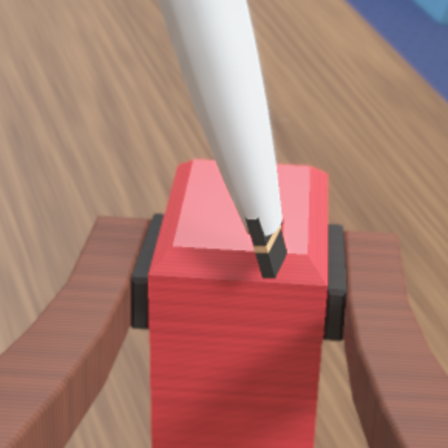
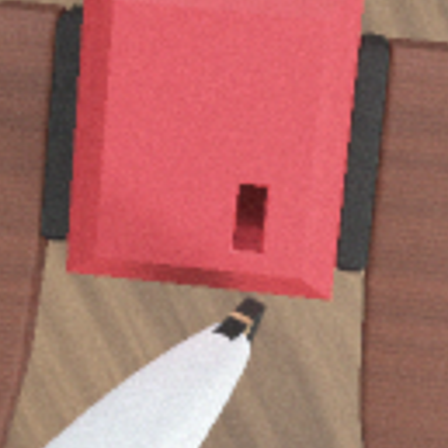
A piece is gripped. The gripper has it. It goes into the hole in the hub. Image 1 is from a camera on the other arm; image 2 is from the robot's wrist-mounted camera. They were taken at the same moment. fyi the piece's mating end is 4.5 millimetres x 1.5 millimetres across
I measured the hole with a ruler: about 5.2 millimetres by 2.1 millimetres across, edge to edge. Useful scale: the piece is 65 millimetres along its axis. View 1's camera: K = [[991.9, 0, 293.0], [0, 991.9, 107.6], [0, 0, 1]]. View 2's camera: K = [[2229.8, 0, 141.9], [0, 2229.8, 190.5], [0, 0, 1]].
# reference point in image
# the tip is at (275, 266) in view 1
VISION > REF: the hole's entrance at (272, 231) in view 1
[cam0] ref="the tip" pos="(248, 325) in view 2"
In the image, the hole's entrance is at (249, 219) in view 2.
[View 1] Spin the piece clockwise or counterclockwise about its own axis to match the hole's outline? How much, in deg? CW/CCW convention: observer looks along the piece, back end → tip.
15° counterclockwise
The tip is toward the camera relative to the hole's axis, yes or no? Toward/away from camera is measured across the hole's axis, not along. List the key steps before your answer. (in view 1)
View 1: tip at (275, 266), hole at (272, 231)
View 2: tip at (248, 325), hole at (249, 219)
Let g be the gap along the axis, d the offset away from view 1's camera, and s the offset to the right in view 1
s ≈ 0.5 mm
In view 1 it looks -3.7 mm out along the axis: 0.83 g + 0.56 d = -3.7
In view 2 it looks 7.7 mm out along the axis: 0.34 g - 0.94 d - 0.09 s = 7.7
Solving: g = 0.9 mm, d = -7.9 mm
Answer: yes
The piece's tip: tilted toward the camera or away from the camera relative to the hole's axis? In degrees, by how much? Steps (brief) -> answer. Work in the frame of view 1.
If it were straight, the piece would be seen about 54° from end-on
It's seen about 55° from end-on
Its back end leans 55 - 54 = 1° away from the camera, so its tip points toward the camera
Answer: 1° toward
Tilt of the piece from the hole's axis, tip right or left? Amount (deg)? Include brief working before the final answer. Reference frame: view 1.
Tip at (275, 266)
20 mm back along its center line: (231, 103)
If it were straight, that would be at (284, 100)
The difference has a component of 53.2 px left
At about 10.15 px/mm, that's 53.2 / 10.15 = 5.2 mm
Its back end leans asin(5.2 / 20) = 15° that way, so its tip points right
Answer: 15° right
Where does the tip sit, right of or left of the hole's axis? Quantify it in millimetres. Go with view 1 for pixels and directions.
0.5 mm right
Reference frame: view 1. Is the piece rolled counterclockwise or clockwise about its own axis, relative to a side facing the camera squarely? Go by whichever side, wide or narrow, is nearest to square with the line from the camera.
clockwise
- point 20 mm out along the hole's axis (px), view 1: (280, 73)
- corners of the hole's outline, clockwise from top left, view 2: (237, 183), (267, 186), (261, 254), (231, 251)
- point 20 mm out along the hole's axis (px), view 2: (230, 323)
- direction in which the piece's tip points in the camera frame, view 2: [0.36, -0.28, 0.89]
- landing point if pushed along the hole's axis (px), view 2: (248, 321)
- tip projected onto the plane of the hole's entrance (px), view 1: (275, 272)
